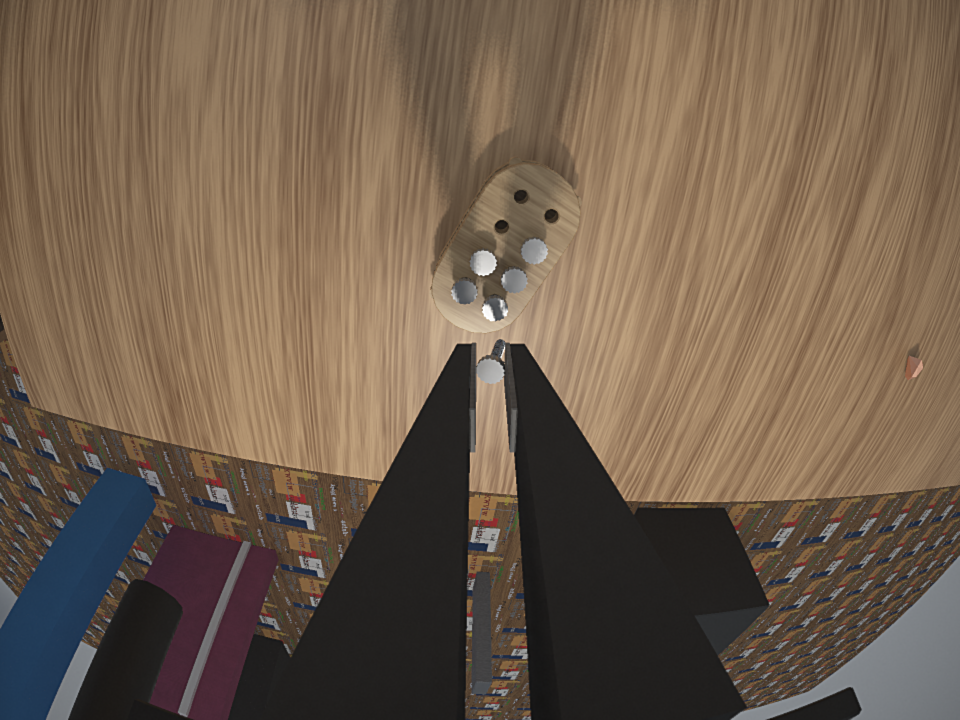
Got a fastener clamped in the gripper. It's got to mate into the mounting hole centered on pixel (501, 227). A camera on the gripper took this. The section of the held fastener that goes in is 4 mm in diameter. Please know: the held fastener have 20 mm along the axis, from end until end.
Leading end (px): [500, 343]
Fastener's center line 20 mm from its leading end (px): [490, 371]
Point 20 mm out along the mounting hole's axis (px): [504, 241]
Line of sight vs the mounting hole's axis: 14°
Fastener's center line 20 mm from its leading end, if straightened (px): [503, 372]
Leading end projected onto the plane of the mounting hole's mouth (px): [499, 324]
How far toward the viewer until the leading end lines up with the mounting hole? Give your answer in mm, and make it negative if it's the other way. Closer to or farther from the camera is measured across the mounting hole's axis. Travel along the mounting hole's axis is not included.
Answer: 39.0
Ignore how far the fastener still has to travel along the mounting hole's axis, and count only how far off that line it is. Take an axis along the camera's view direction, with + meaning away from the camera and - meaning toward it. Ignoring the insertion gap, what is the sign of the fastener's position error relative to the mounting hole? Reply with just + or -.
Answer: +
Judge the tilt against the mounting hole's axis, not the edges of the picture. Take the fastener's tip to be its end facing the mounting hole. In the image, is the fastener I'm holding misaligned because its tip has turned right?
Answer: Yes
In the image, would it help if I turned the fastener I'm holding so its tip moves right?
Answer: No
